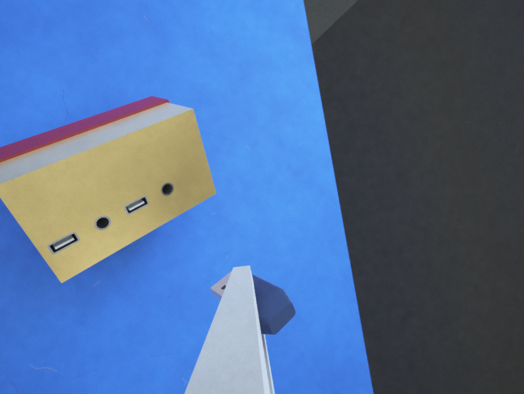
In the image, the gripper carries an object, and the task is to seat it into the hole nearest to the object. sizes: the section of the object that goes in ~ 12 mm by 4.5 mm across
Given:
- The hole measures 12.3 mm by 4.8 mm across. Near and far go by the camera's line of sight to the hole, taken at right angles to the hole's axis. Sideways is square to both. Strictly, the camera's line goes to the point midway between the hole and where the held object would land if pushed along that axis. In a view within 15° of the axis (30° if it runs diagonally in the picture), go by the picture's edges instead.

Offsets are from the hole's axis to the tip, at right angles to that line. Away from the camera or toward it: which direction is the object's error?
Toward the camera.

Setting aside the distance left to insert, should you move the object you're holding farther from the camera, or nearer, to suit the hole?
Farther

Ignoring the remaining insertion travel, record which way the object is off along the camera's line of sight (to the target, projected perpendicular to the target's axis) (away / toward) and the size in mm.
Toward, 1.4 mm

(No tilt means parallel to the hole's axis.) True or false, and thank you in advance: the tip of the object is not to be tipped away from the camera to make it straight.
True

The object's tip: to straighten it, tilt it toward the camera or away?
Toward, by 13°.

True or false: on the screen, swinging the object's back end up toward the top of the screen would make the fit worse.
True

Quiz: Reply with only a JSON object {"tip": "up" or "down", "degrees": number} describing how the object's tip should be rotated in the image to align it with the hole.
{"tip": "up", "degrees": 5}

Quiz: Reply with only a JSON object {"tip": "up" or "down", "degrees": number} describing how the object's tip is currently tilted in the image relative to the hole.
{"tip": "down", "degrees": 5}

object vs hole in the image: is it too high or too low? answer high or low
low

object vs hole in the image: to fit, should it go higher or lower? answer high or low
high
